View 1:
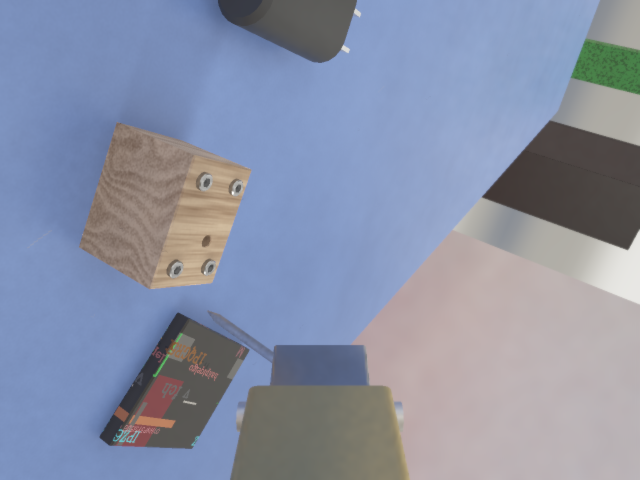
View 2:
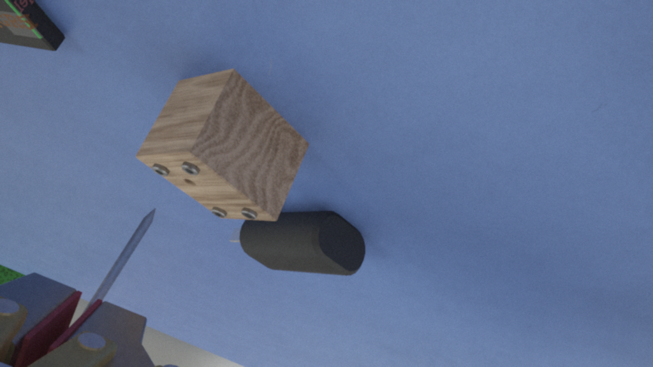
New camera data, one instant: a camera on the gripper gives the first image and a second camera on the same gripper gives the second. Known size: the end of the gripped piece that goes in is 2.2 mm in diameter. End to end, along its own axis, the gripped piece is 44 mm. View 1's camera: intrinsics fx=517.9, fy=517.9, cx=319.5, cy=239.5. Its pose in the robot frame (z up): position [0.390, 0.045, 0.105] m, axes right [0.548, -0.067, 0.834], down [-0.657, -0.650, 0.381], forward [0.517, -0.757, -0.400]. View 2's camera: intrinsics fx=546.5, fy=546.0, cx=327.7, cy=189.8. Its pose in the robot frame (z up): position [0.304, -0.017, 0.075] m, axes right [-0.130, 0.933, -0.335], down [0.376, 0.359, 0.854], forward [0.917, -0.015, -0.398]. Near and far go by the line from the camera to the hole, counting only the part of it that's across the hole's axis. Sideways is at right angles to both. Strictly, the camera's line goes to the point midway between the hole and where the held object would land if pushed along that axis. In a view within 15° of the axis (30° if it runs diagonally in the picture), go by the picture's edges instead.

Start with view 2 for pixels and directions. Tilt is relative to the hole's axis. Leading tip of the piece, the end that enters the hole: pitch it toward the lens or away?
Toward the lens
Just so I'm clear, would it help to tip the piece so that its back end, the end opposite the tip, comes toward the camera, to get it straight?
No
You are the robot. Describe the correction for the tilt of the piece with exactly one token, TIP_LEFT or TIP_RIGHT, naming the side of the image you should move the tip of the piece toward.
TIP_LEFT
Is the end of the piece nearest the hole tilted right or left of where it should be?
right
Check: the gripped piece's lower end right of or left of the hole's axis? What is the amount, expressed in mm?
Left, 4.4 mm
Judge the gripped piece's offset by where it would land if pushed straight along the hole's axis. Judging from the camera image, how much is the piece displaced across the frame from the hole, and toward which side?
4.4 mm toward the left
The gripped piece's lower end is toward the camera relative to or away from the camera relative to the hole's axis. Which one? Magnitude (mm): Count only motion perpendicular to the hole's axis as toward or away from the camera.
Toward, 15.7 mm
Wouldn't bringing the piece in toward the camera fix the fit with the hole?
No
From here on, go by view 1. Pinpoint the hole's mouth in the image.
(206, 241)
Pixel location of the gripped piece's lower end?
(207, 310)
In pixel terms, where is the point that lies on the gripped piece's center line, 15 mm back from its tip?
(255, 345)
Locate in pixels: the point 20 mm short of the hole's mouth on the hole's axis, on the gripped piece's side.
(267, 272)
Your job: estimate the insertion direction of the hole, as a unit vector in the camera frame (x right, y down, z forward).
[-0.83, -0.38, 0.40]
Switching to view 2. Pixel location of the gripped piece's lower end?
(155, 208)
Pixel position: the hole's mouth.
(189, 182)
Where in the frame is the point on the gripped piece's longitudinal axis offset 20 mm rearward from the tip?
(106, 284)
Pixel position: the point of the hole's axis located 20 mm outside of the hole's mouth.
(155, 248)
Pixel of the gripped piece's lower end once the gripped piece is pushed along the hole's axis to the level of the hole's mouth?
(183, 156)
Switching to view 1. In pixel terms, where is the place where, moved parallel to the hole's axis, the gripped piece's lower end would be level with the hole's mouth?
(162, 284)
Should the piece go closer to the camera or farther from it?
Farther
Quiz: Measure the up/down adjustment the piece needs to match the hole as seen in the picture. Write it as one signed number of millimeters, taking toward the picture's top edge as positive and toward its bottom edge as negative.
+14.8 mm
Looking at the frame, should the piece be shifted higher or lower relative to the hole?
Higher
